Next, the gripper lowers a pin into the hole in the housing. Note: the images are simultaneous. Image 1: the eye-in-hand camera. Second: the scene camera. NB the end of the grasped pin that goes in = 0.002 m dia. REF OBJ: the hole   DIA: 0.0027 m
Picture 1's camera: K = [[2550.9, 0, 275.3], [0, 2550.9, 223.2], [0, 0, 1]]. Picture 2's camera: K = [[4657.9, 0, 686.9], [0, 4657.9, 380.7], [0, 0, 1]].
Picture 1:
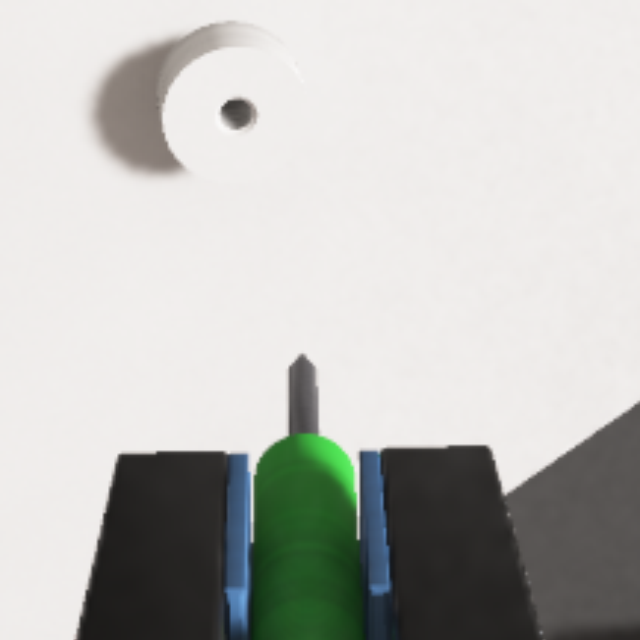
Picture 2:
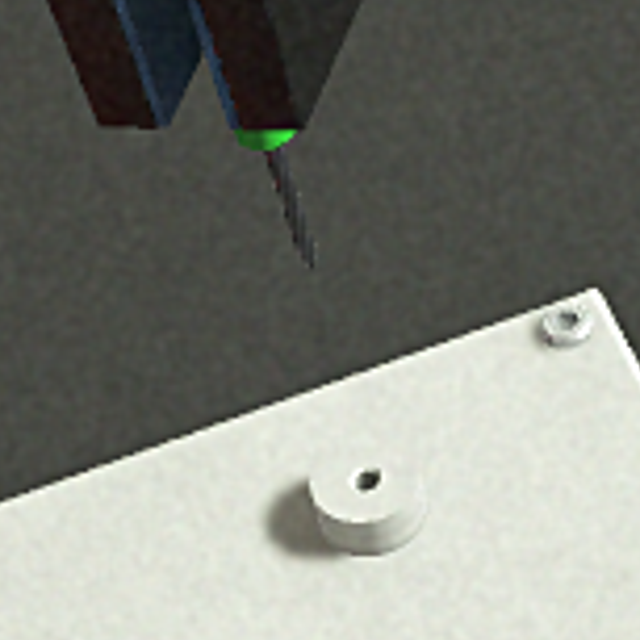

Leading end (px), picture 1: (302, 355)
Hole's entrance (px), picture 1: (236, 116)
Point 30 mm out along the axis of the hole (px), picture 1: (282, 279)
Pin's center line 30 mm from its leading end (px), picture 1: (306, 569)
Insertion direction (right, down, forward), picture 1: [-0.12, -0.42, 0.90]
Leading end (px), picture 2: (312, 268)
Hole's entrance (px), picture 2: (365, 478)
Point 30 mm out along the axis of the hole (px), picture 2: (324, 291)
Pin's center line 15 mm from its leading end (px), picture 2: (276, 157)
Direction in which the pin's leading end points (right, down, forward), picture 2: [0.18, 0.71, 0.68]
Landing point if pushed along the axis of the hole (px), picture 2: (363, 498)
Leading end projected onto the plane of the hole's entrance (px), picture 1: (243, 145)

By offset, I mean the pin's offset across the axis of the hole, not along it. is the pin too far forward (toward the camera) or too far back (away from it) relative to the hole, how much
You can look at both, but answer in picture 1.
too far back, 2.7 mm

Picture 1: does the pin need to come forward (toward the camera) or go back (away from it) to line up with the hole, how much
forward, 2.7 mm

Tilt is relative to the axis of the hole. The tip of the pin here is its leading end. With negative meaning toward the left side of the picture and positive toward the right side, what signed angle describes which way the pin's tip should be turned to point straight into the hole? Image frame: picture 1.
-5.8°

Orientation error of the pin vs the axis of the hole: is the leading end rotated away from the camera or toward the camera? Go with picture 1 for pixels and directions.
Away
